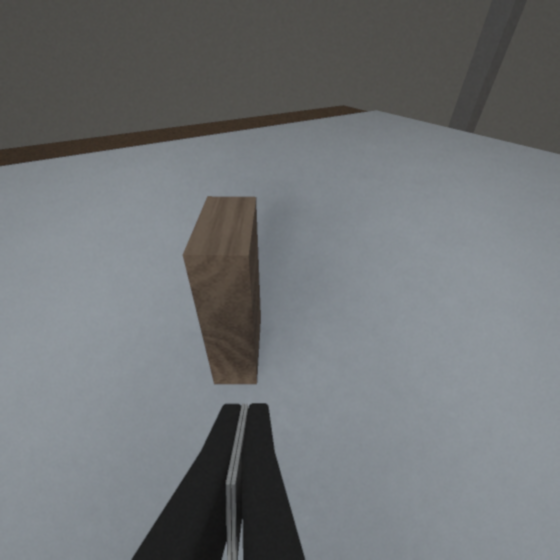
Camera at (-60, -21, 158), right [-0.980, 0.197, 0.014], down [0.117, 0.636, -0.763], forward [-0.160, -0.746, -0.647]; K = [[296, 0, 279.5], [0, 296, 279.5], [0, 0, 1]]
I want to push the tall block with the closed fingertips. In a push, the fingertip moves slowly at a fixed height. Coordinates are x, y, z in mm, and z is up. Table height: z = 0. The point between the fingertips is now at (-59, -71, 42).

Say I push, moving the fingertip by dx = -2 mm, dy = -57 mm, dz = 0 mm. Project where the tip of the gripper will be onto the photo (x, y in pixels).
(238, 320)

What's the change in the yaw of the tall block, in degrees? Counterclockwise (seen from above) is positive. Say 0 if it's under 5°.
0

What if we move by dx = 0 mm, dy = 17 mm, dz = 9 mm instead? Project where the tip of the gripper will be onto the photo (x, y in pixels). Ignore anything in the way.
(249, 473)
